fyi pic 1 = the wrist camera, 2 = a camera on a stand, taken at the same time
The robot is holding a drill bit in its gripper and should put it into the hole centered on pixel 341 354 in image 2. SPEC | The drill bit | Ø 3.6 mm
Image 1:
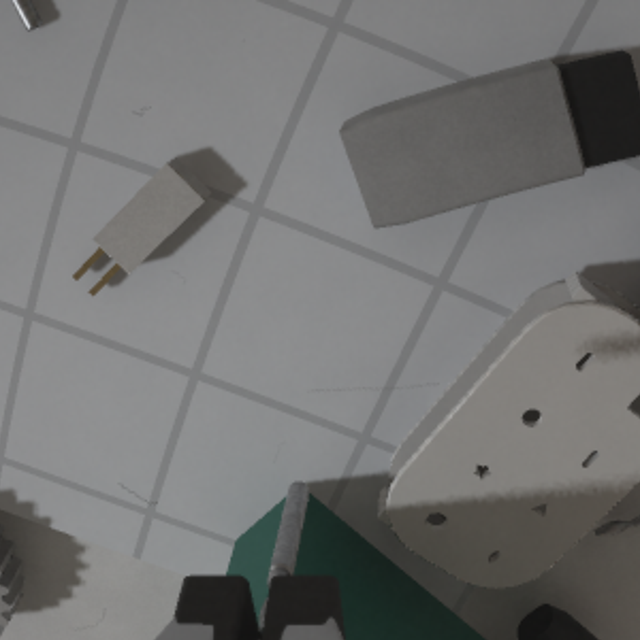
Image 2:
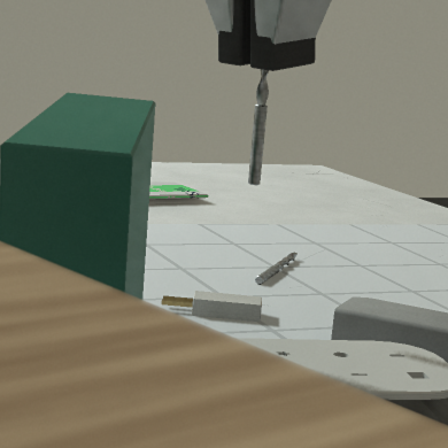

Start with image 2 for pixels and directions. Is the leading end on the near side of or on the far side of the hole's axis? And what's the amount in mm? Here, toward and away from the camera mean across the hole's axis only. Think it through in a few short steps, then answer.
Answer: Image 2: leading end at (253, 184), hole at (341, 354)
Image 1: leading end at (299, 489), hole at (532, 418)
Let g be the gap along the axis, d the offset away from image 2's camera, and s the offset to the right in image 2
s ≈ -30.0 mm
In image 2 it looks 47.0 mm out along the axis: 0.95 g + 0.3 d + 0.01 s = 47.0
In image 1 it looks 4.3 mm out along the axis: 0.49 g - 0.8 d - 0.36 s = 4.3
Solving: g = 39.6 mm, d = 32.4 mm
So: 32.4 mm to the far side
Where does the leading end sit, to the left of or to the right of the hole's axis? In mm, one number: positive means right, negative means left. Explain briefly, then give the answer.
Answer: Leading end at (253, 184), hole at (341, 354)
Gap along the axis ≈ 39.7 mm
Pushed straight in, it lands at (242, 312)
Its miss has a component of 102.6 px left
Scale that way ≈ 3.41 px/mm
Offset = 102.6 / 3.41 = 30.1 mm
So: -30.1
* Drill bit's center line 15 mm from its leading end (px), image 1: (288, 541)
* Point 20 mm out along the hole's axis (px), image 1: (541, 467)
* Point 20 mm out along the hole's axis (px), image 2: (349, 285)
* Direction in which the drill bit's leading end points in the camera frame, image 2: [-0.10, 0.95, 0.29]
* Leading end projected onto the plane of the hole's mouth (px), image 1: (323, 385)
